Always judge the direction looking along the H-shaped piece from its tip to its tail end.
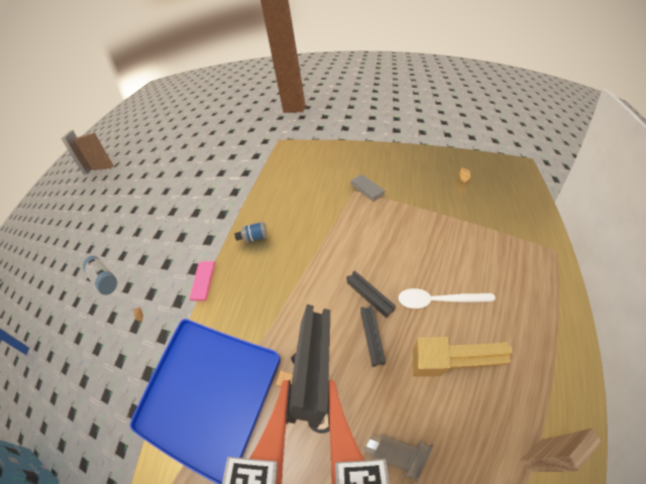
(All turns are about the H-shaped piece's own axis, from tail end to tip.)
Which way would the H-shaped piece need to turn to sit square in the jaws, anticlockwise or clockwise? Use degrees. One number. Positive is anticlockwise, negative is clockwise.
-16
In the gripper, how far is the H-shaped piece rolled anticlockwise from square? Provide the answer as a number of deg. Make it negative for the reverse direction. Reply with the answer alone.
16
